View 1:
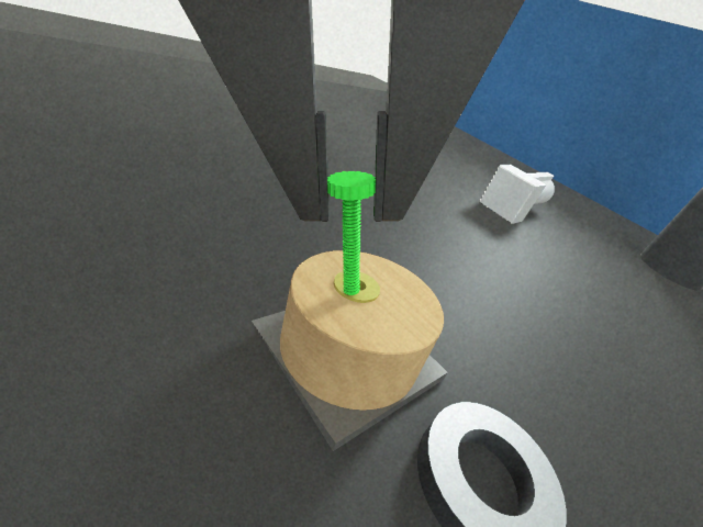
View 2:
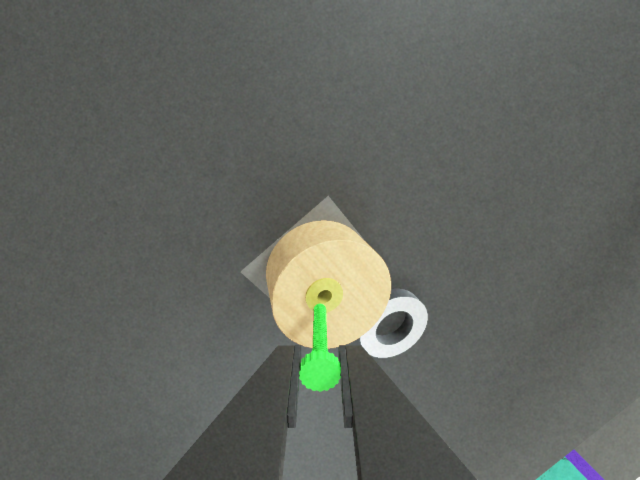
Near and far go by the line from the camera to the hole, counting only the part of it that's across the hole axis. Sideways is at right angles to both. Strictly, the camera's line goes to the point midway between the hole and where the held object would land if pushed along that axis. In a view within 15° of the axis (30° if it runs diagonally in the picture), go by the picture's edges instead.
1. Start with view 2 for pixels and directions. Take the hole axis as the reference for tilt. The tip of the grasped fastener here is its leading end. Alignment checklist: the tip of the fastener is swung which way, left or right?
right

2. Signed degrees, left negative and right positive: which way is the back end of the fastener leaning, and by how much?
-13°

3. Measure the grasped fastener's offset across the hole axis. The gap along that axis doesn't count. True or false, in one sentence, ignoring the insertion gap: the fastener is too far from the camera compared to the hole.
True, it is too far from the camera.

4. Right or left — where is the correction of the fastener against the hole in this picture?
Right

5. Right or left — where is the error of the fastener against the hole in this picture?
Left

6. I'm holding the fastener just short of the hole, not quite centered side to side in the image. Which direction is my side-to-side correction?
Rightward.

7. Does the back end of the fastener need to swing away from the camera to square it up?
Yes

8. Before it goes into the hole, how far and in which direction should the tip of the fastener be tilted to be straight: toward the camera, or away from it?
6° toward the camera

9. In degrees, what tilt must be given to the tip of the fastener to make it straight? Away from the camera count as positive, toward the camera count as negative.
-6°
